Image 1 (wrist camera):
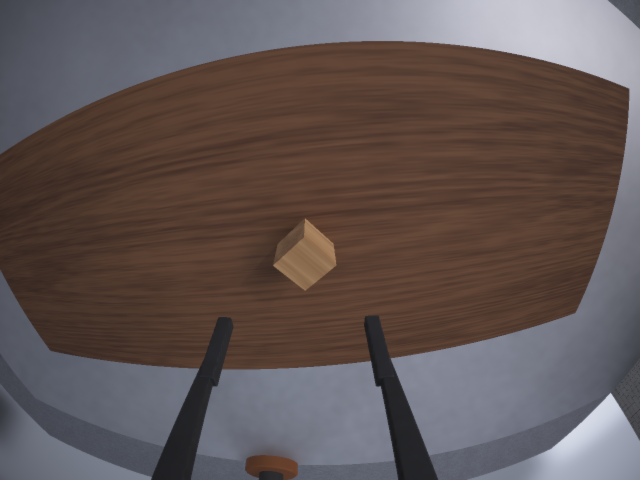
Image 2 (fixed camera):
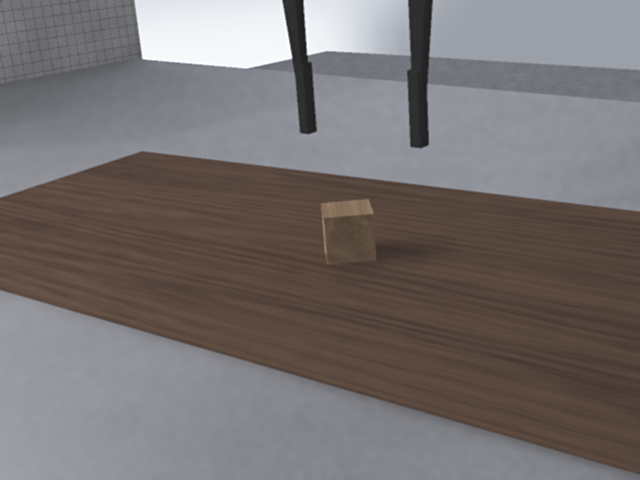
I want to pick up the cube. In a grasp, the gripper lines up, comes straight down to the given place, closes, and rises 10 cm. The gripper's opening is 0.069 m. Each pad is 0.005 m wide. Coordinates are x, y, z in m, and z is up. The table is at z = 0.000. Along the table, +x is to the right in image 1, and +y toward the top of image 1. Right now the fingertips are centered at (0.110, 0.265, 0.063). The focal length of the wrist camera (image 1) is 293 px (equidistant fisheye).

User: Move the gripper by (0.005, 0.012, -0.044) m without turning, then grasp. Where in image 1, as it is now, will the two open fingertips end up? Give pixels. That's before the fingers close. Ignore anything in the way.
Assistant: (252, 259) and (363, 257)

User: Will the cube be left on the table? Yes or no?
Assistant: No

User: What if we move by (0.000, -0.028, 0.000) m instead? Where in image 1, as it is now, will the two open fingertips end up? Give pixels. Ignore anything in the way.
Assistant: (241, 355) and (359, 354)

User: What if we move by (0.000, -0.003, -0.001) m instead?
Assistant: (233, 325) and (363, 324)

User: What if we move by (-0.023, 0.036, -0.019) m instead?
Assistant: (189, 246) and (319, 243)

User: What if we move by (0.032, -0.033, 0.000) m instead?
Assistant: (295, 362) and (409, 356)

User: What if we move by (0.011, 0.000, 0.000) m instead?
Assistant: (253, 322) and (385, 319)

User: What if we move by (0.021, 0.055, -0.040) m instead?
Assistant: (272, 194) and (398, 193)

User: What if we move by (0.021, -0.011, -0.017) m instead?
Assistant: (276, 317) and (393, 313)

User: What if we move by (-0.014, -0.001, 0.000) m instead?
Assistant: (208, 322) and (337, 323)
